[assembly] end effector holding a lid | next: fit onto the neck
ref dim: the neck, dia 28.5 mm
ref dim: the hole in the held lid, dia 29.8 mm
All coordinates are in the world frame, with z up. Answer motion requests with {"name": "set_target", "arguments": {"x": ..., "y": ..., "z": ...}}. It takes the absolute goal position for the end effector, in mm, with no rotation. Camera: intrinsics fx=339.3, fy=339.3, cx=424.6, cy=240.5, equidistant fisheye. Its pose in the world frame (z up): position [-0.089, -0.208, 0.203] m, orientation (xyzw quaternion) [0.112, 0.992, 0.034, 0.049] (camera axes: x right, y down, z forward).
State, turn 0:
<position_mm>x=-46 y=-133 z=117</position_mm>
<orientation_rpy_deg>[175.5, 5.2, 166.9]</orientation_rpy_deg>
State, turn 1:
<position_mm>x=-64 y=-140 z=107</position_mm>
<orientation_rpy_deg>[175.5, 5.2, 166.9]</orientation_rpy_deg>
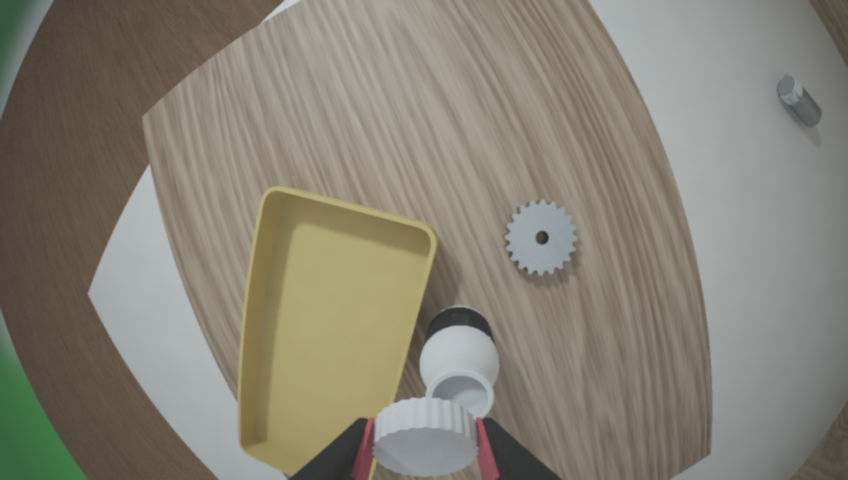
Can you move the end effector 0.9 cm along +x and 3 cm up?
{"name": "set_target", "arguments": {"x": -55, "y": -140, "z": 137}}
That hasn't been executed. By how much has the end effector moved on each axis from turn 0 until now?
x=-18 y=-7 z=-10
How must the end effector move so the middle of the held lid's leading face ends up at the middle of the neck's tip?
{"name": "set_target", "arguments": {"x": -74, "y": -132, "z": 79}}
